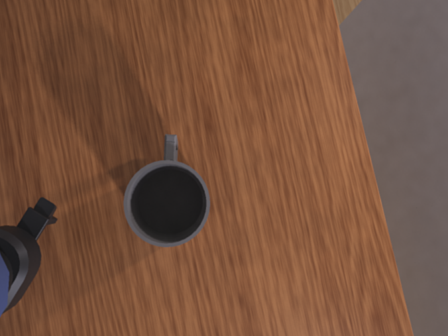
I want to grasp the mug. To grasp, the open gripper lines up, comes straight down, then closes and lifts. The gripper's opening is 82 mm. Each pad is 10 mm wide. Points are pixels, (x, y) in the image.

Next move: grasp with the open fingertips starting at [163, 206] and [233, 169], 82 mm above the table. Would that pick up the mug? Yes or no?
Yes
